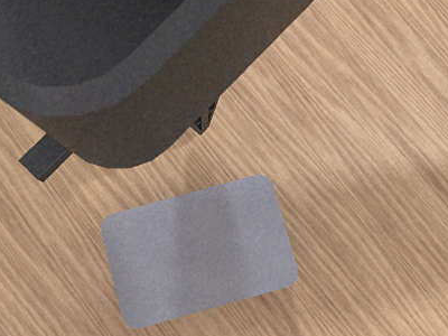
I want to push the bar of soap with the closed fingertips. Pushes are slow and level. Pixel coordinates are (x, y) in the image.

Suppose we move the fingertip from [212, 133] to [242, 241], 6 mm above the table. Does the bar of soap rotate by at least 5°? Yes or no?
Yes

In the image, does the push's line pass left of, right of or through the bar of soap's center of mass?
Right of it

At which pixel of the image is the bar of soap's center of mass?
[199, 250]

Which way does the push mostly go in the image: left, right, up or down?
down
